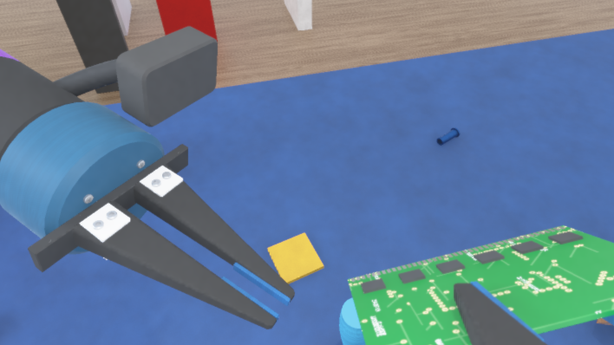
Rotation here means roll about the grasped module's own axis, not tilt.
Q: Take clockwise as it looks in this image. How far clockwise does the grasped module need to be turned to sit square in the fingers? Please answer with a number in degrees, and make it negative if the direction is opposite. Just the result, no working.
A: 13
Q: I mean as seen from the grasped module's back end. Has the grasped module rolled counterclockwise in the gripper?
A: yes
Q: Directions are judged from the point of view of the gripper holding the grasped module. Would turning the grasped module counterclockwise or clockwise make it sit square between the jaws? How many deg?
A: 13° clockwise
